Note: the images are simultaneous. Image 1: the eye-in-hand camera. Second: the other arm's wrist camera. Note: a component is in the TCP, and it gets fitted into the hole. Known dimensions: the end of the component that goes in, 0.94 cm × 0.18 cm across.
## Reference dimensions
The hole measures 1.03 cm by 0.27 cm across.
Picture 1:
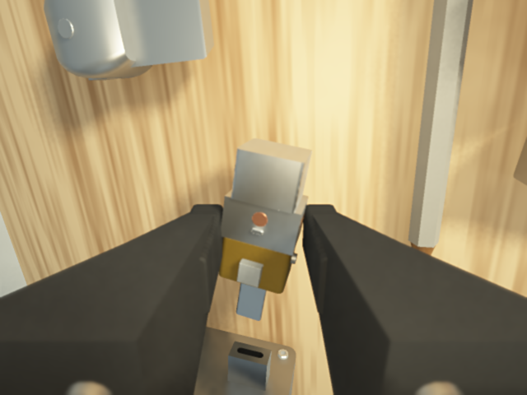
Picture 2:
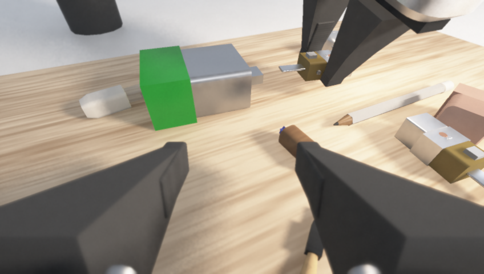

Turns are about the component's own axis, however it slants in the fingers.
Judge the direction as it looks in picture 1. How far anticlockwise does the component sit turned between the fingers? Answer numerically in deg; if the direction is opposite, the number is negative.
-15
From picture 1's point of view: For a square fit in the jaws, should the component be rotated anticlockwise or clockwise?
Anticlockwise
